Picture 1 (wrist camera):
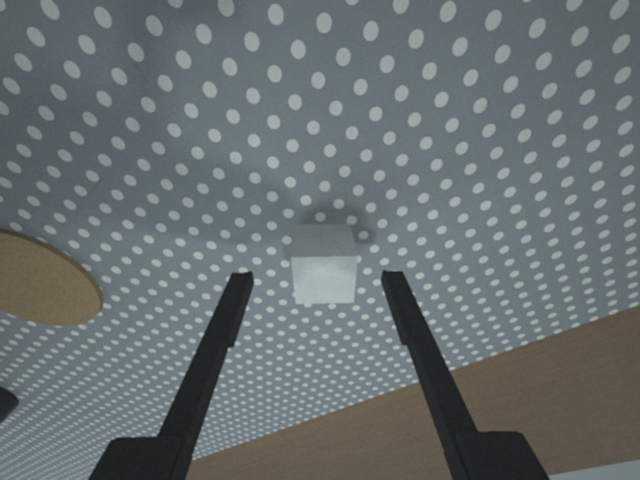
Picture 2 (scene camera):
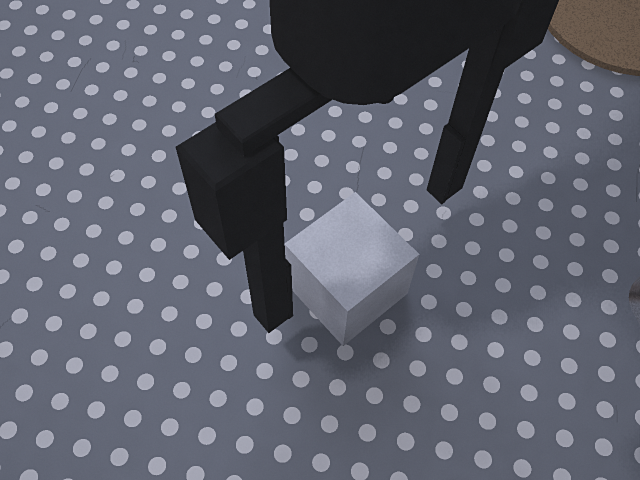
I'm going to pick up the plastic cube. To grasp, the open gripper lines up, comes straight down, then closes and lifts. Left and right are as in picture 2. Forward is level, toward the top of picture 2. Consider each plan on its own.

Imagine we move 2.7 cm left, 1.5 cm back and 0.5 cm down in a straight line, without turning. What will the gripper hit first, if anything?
The plastic cube

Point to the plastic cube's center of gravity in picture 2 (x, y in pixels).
[349, 270]

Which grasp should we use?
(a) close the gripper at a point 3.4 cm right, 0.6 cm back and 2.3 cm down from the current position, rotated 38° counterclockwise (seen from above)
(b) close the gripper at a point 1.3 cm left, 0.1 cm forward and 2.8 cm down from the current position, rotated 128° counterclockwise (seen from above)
(b)

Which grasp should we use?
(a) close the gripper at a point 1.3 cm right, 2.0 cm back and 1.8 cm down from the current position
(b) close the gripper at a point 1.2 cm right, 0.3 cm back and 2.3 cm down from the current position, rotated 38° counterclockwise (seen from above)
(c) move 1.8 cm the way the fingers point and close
(c)

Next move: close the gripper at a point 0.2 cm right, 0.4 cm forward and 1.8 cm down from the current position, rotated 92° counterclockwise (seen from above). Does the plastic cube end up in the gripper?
Yes.

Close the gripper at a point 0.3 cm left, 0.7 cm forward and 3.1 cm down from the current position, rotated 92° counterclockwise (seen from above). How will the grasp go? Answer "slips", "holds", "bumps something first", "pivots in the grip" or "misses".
holds

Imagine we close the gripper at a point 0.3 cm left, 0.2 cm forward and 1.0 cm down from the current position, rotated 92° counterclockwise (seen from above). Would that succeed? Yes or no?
Yes

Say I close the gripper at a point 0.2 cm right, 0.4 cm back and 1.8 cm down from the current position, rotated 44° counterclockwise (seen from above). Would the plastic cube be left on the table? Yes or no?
Yes
